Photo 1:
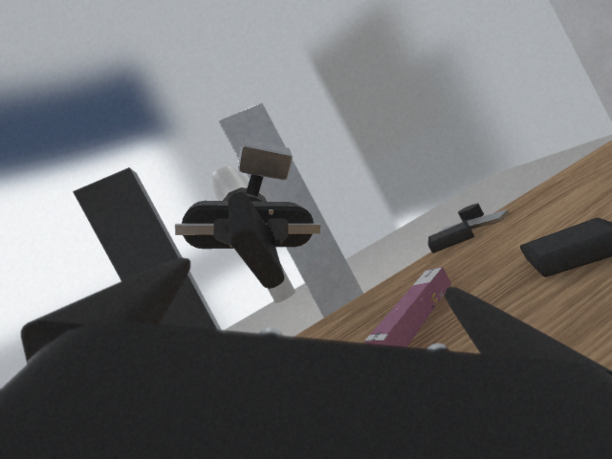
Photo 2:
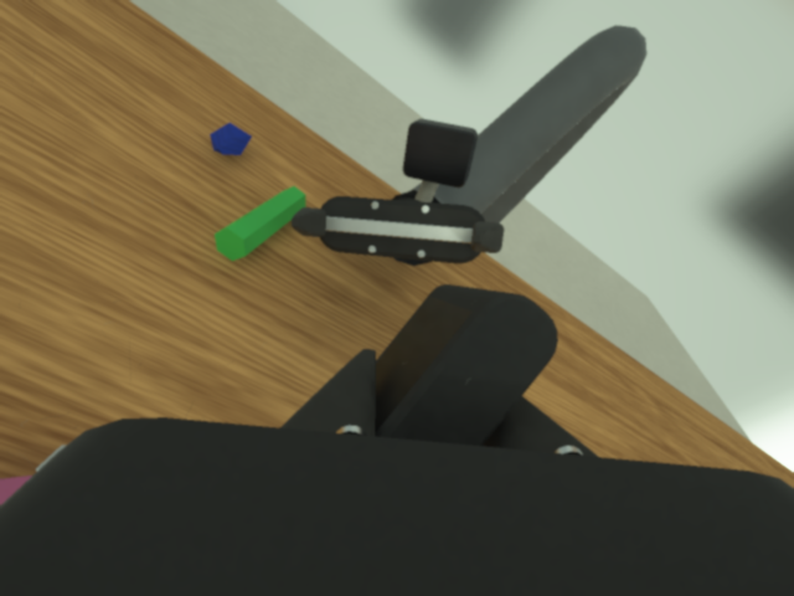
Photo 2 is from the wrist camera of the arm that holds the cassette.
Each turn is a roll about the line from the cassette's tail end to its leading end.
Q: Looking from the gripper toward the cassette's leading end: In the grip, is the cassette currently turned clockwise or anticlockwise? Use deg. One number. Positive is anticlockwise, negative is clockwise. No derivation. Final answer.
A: -32
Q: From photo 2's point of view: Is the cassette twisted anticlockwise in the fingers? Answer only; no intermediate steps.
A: no
